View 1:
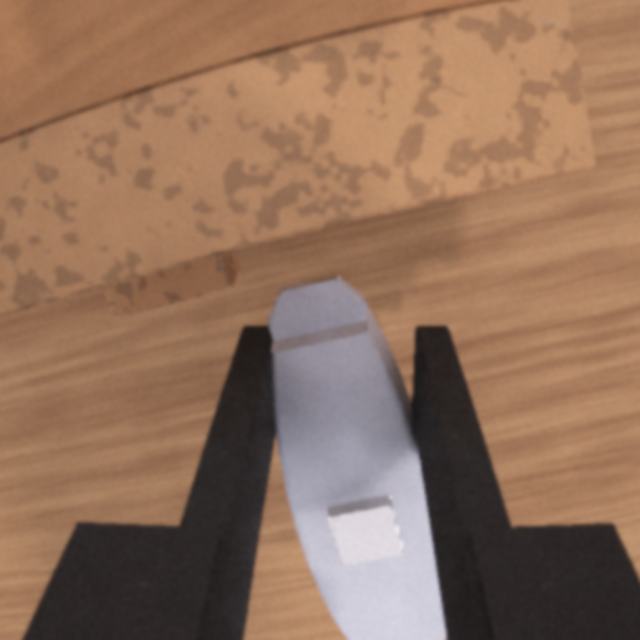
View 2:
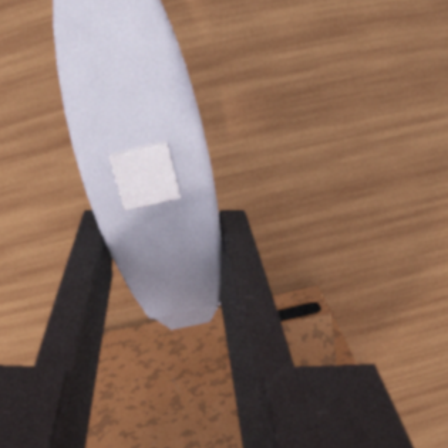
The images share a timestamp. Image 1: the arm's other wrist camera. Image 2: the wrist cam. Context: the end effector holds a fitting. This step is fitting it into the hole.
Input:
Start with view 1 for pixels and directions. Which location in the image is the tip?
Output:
(308, 283)

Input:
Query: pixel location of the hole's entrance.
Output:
(177, 293)

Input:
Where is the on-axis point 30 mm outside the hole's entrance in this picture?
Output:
(231, 438)

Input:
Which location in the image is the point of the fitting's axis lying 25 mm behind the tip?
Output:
(343, 413)

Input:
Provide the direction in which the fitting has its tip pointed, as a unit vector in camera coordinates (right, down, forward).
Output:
[-0.23, -0.88, -0.42]

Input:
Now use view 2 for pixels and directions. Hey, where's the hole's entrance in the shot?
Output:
(283, 314)

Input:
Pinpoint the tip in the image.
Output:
(190, 323)

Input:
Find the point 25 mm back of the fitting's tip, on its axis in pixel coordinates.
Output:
(166, 229)

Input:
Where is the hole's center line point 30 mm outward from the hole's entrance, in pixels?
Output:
(260, 198)

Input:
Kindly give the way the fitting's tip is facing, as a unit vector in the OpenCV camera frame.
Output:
[0.23, 0.88, 0.41]

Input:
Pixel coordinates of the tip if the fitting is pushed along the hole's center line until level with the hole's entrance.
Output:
(193, 335)

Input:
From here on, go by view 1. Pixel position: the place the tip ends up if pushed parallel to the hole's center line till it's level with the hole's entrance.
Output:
(303, 263)

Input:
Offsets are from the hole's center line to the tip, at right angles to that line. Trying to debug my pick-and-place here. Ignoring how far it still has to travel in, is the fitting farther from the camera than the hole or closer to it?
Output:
Closer

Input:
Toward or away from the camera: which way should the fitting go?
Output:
Away from the camera

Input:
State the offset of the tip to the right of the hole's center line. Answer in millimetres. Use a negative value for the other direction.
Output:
+21.4

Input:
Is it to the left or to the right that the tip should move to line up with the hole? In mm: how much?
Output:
21.4 mm left

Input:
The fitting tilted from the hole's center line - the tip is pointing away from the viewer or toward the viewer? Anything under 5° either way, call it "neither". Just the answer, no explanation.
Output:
neither

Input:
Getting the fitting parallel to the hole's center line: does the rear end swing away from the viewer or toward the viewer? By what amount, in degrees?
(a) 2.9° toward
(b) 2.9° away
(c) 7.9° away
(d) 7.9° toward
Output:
b

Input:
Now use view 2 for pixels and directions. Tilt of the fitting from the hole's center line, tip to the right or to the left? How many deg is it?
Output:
0.7° left
